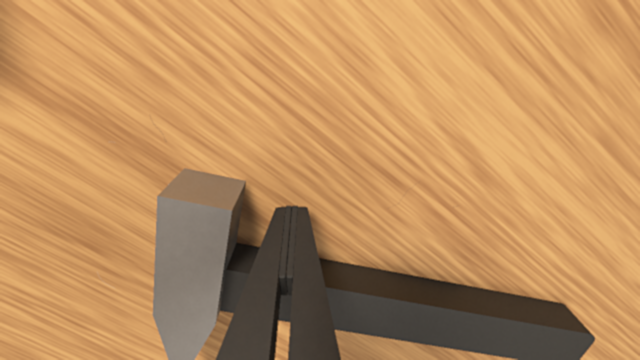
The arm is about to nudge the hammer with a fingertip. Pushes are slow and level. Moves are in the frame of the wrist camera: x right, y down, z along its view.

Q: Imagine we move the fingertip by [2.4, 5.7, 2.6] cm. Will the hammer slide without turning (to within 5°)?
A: No.

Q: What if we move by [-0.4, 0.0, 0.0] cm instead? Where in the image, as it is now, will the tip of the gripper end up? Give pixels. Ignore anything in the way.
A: [283, 214]

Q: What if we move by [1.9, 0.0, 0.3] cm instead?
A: [335, 213]

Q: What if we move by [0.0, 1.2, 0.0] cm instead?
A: [292, 242]
